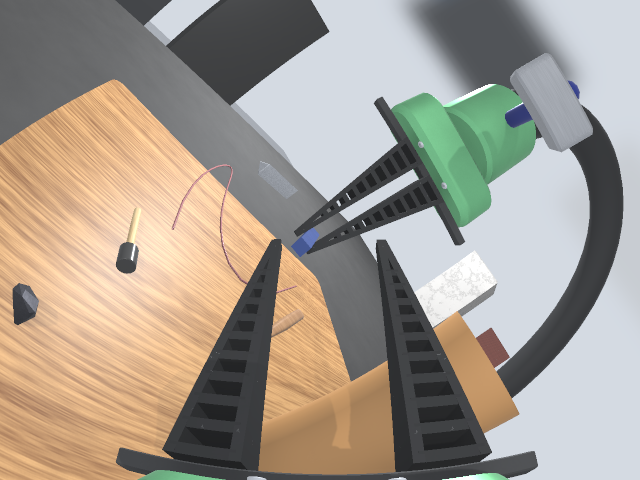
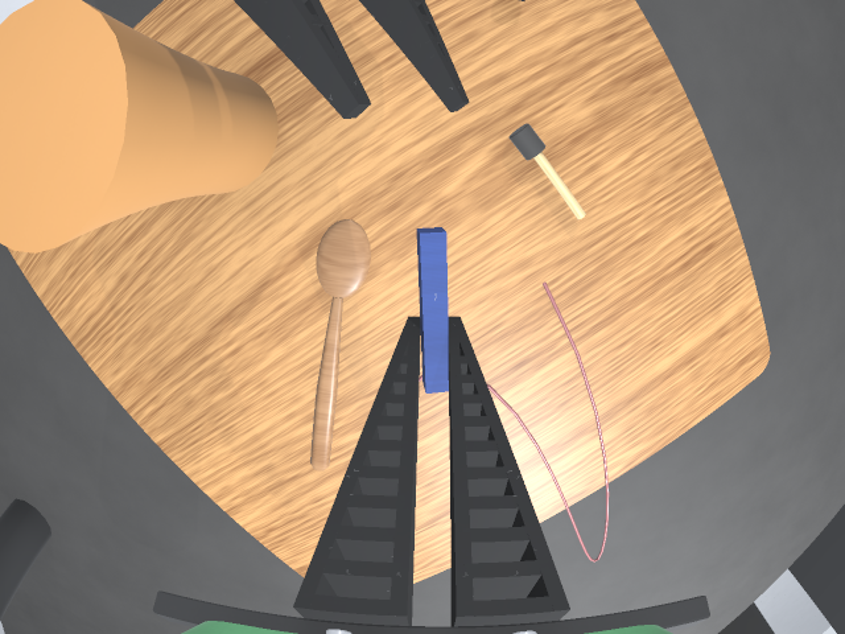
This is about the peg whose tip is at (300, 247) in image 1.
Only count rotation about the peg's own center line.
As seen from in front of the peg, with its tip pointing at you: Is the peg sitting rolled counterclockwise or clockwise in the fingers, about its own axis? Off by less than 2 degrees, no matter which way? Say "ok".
Counterclockwise
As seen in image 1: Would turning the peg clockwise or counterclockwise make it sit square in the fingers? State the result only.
Clockwise
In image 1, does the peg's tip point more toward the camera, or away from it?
Toward
